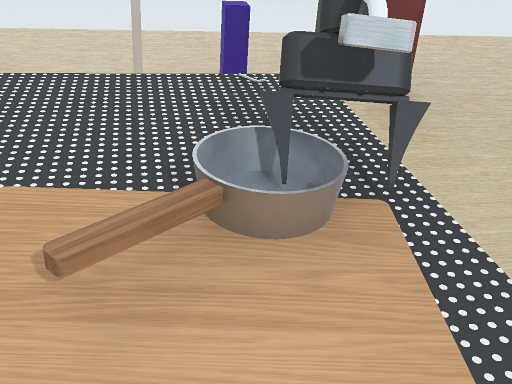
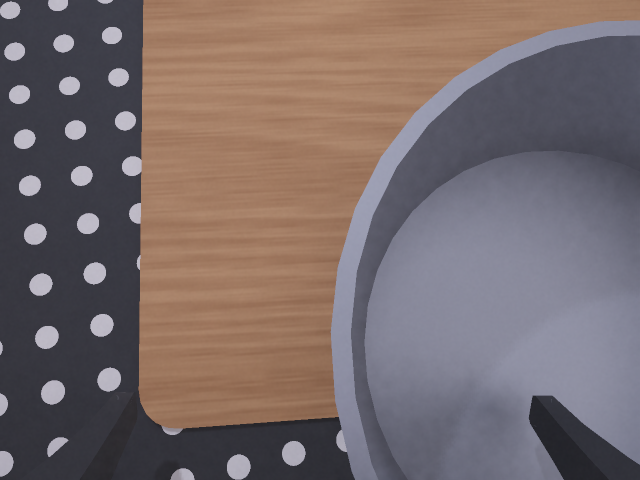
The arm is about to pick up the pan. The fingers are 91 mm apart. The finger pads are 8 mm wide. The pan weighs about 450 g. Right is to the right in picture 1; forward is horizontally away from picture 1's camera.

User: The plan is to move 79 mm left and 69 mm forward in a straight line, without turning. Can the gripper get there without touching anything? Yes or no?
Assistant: No
